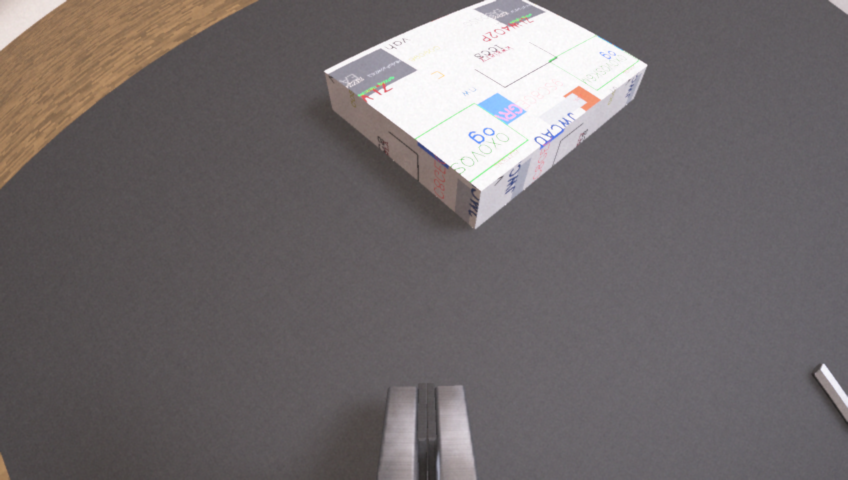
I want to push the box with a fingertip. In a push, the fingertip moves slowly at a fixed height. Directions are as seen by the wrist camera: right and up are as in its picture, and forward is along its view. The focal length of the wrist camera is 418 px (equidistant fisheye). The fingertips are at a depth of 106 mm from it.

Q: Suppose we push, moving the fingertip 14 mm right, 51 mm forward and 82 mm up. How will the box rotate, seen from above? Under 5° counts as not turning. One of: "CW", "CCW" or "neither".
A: neither

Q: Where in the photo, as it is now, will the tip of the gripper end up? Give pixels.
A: (462, 141)
